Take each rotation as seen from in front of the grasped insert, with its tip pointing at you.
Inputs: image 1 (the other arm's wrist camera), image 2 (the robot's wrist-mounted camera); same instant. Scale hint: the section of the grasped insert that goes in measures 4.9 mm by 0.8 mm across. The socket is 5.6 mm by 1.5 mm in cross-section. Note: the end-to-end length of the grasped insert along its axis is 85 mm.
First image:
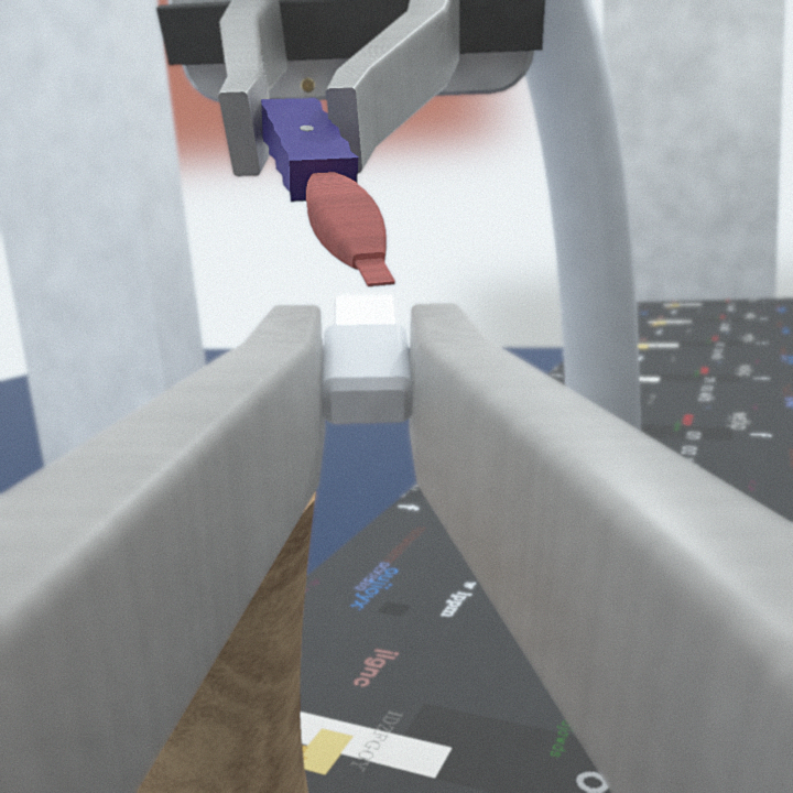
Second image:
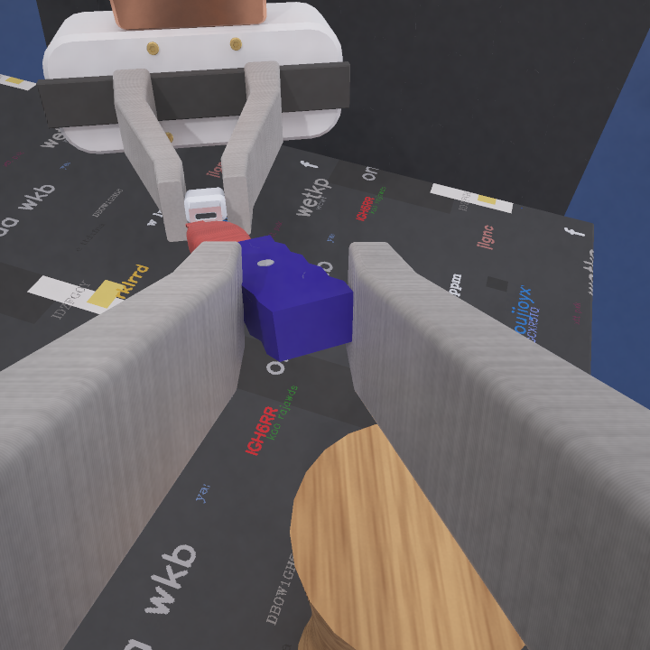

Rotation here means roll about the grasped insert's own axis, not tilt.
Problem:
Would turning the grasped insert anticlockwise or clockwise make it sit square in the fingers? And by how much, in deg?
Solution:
7.4 degrees anticlockwise
